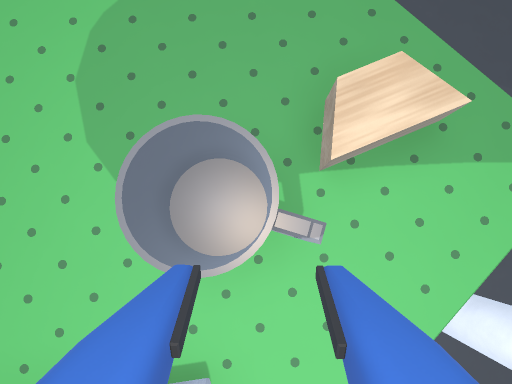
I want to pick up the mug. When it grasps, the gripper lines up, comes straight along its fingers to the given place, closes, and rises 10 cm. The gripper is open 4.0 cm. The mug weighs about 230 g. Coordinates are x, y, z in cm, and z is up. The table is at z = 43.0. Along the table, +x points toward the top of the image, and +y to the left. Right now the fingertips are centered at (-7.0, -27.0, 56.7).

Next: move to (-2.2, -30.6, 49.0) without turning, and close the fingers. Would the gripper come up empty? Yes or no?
Yes
